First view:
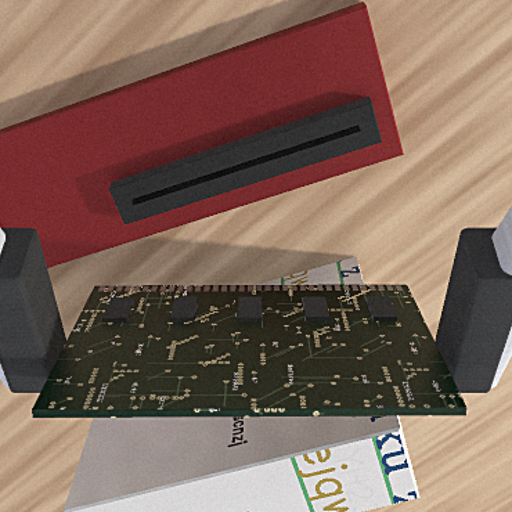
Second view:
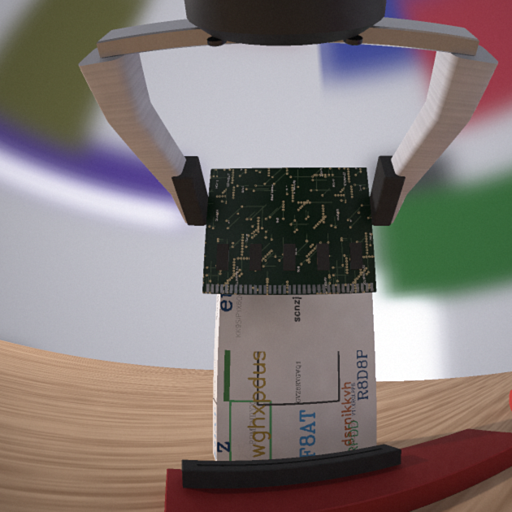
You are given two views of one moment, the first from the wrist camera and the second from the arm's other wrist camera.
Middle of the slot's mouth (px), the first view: (243, 166)

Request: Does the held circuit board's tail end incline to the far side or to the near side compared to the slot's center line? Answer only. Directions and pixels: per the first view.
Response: Near side

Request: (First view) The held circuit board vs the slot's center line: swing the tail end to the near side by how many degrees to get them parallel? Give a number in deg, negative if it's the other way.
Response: -5
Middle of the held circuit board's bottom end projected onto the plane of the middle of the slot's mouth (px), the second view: (289, 456)

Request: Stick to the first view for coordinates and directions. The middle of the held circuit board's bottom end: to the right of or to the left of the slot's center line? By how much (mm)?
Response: Right, 3.5 mm
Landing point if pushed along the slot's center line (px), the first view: (253, 191)

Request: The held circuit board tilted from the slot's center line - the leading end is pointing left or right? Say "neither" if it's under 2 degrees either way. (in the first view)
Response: neither

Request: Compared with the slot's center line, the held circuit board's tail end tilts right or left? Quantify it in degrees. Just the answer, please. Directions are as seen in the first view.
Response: 0 degrees
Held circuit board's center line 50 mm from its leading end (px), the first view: (250, 392)
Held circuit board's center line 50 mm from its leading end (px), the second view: (288, 182)
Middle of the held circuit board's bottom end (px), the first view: (251, 287)

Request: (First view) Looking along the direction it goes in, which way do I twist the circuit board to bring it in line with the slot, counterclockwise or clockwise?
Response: Twist it 18° counterclockwise.

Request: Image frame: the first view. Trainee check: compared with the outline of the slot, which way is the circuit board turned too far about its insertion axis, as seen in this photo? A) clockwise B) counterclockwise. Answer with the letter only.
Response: A

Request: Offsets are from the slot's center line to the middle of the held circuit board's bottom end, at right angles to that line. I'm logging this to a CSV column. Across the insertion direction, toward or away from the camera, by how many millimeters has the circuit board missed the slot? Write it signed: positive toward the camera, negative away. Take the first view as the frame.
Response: -7.7
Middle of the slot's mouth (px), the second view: (297, 461)
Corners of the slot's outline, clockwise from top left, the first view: (134, 198), (355, 125), (357, 132), (136, 204)
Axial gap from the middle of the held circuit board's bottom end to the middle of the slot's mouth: 67.1 mm
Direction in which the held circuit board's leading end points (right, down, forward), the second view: [0.01, 0.93, -0.36]
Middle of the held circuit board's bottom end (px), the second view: (289, 294)

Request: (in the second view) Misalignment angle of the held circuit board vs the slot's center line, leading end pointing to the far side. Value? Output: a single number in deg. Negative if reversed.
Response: +5

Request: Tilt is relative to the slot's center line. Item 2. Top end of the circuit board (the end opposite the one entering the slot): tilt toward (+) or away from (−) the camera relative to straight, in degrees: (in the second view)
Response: 5°
